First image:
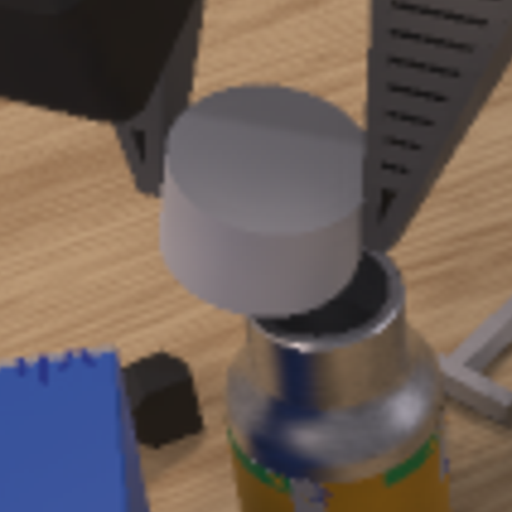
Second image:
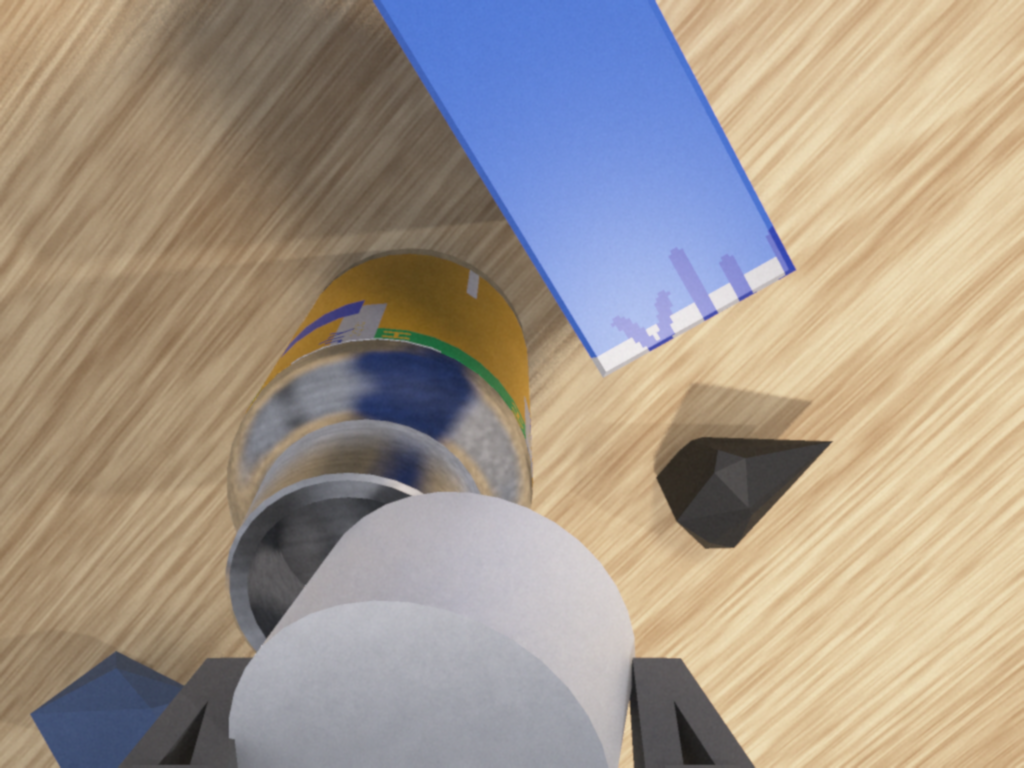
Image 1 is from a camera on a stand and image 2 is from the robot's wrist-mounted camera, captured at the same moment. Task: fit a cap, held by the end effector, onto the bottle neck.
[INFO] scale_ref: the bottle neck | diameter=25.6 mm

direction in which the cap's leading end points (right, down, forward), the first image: [-0.15, 0.66, 0.74]

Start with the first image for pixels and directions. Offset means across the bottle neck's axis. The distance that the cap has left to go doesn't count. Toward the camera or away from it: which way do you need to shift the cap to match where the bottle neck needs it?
Toward

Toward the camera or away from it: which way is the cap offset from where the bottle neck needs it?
Away

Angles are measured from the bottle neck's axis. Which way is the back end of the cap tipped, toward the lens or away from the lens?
Toward the lens

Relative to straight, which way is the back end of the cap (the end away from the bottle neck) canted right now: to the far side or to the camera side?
Camera side
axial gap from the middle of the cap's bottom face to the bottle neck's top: 0.42 cm
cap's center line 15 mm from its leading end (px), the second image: (427, 741)
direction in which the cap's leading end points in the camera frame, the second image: [0.20, -0.34, 0.92]
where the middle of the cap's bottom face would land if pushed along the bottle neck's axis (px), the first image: (262, 261)
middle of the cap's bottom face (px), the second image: (470, 639)
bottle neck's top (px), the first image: (322, 289)
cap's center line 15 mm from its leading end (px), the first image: (268, 175)
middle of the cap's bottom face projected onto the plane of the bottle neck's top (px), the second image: (472, 615)
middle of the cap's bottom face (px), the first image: (259, 241)

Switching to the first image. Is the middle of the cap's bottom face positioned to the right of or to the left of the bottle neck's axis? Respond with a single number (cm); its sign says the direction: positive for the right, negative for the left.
-0.89

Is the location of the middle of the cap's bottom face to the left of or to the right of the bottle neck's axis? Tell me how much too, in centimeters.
left, 0.89 cm
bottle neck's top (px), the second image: (353, 592)

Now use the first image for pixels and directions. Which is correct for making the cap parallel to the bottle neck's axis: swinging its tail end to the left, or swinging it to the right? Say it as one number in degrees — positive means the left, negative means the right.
10

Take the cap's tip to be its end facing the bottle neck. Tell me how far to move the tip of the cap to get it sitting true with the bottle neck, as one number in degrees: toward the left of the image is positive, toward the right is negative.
-10°
